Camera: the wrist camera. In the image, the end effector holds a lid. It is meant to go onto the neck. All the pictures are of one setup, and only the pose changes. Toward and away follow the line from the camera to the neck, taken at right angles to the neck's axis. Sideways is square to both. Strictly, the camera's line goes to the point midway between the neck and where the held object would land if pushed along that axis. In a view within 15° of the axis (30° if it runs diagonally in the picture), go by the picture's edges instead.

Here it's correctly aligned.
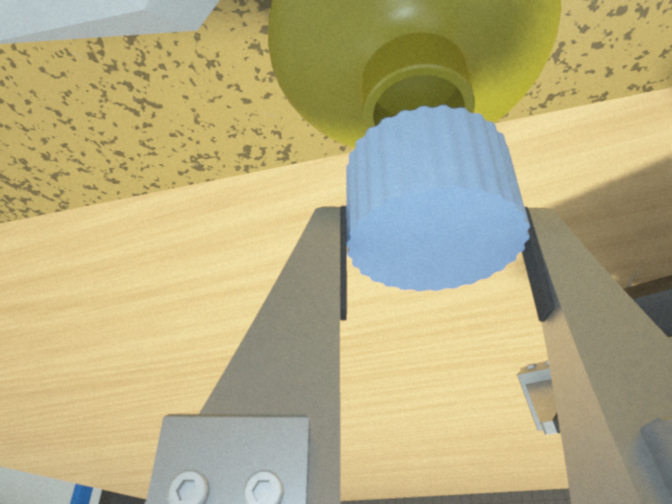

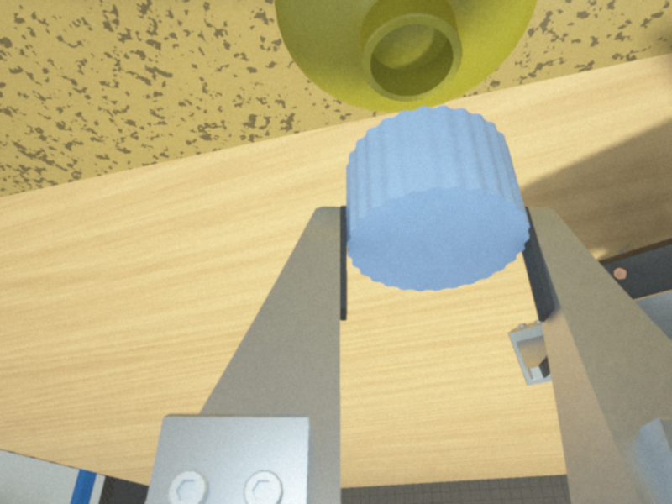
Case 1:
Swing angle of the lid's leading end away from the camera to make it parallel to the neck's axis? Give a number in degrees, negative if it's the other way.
0

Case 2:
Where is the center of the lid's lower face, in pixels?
[425, 170]

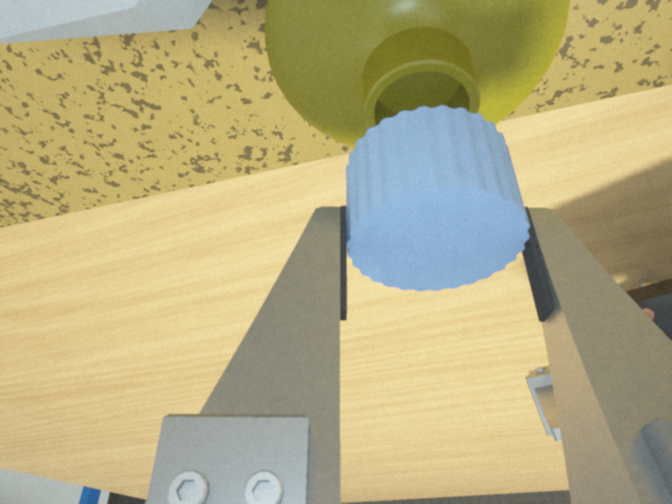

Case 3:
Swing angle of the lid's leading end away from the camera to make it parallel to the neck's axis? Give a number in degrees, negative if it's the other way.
0

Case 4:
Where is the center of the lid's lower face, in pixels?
[425, 170]

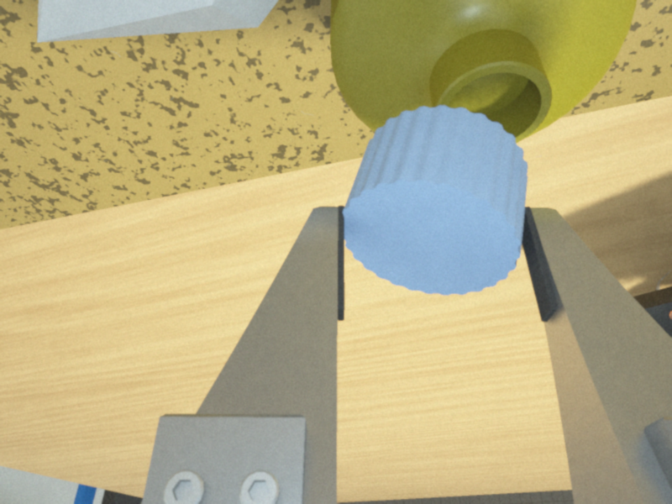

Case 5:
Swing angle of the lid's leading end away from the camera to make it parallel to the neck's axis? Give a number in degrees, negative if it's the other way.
-7

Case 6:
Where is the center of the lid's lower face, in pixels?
[442, 172]
